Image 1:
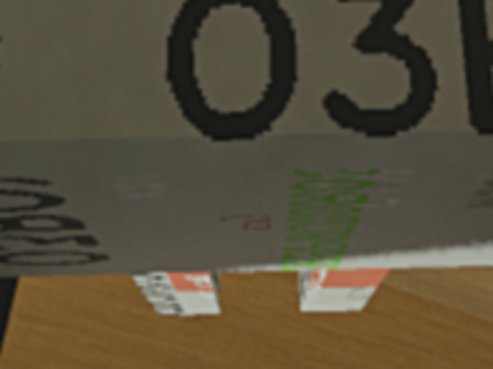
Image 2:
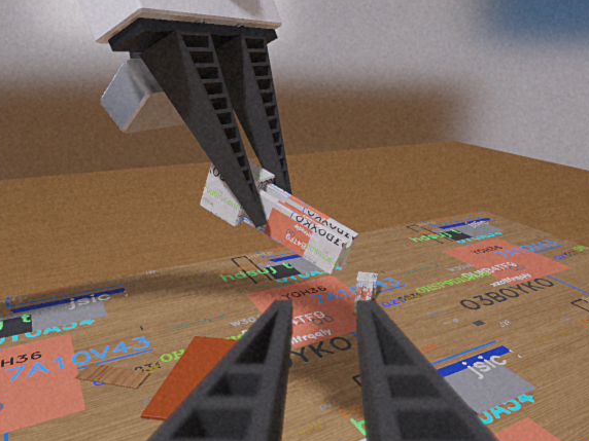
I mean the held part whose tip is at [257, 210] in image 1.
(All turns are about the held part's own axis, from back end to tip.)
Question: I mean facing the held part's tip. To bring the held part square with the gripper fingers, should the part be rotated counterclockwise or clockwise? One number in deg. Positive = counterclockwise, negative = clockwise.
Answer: 2
